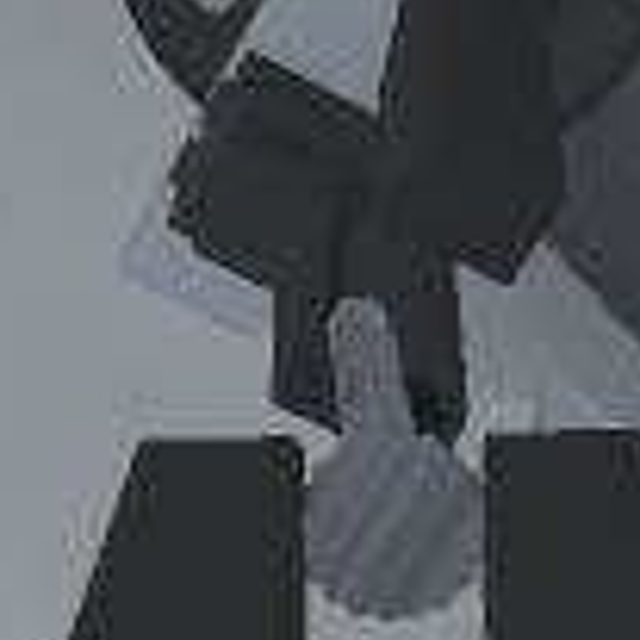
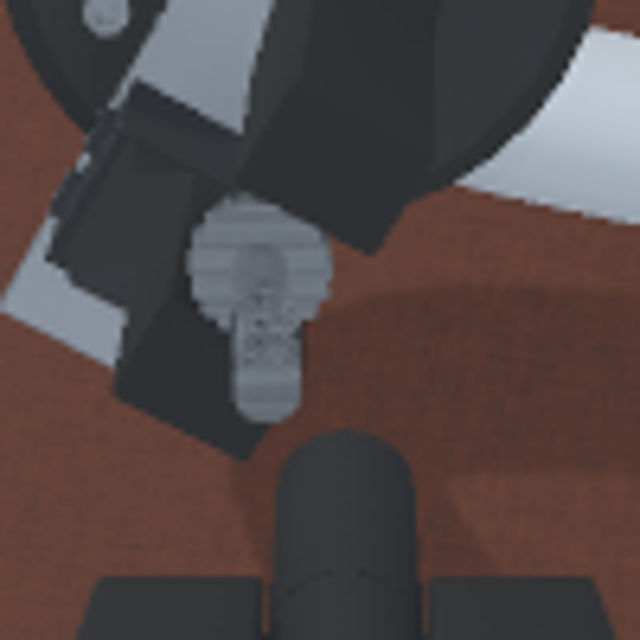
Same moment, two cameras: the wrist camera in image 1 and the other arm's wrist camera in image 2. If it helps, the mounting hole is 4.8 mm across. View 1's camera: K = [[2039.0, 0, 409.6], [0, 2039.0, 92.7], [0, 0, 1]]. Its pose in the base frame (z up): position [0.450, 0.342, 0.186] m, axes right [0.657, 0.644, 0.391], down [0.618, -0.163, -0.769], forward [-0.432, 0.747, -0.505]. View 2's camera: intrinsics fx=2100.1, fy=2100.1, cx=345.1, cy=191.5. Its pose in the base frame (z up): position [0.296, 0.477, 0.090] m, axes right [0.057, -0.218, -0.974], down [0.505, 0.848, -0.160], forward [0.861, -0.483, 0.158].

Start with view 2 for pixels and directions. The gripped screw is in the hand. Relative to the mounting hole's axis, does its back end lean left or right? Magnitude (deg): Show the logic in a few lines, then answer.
Tip at x=267, y=392
20 mm back along its center line: x=261, y=277
If it were straight, that would be at x=278, y=259
The difference has a component of 16.4 px left
At about 15.33 px/mm, that's 16.4 / 15.33 = 1.1 mm
Its back end leans asin(1.1 / 20) = 3° that way, so its tip points right
So: 3° left
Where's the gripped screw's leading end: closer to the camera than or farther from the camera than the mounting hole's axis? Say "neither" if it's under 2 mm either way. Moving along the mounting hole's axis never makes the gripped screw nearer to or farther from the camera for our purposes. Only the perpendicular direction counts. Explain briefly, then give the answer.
View 2: tip at x=267, y=392, mounting hole at x=345, y=488
View 1: tip at x=360, y=325, mounting hole at x=406, y=413
Let g be the gap along the axis, d the offset away from view 2's camera, and s the offset to the right in view 2
s ≈ -4.6 mm
In view 2 it looks 5.3 mm out along the axis: 0.47 g - 0.88 d - 0.04 s = 5.3
In view 1 it looks -5.4 mm out along the axis: 0.5 g + 0.41 d + 0.76 s = -5.4
Solving: g = 0.7 mm, d = -5.5 mm
So: closer
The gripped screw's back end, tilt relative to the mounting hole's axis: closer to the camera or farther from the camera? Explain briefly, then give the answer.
Tip at x=267, y=392
20 mm back along its center line: x=261, y=277
If it were straight, that would be at x=278, y=259
The difference has a component of 17.5 px farther from the camera
At about 14.2 px/mm, that's 17.5 / 14.2 = 1.2 mm
Its back end leans asin(1.2 / 20) = 3° that way, so its tip points closer to the camera
So: farther
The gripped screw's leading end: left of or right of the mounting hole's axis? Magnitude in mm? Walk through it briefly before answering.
Tip at x=267, y=392, mounting hole at x=345, y=488
Gap along the axis ≈ 0.8 mm
Pushed straight in, it lands at x=266, y=398
Its miss has a component of 82.1 px left
Scale that way ≈ 17.76 px/mm
Offset = 82.1 / 17.76 = 4.6 mm
So: 4.6 mm left
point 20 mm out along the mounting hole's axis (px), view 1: x=412, y=603
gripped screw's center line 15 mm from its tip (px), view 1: x=380, y=449
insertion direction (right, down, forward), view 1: [-0.02, -0.36, 0.93]
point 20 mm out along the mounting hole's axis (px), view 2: x=345, y=343
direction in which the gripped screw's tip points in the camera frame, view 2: [0.06, 0.29, -0.96]
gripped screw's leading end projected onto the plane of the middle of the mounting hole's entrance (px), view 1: x=360, y=319
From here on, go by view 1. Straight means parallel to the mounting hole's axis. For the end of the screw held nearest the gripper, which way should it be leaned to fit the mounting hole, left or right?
left
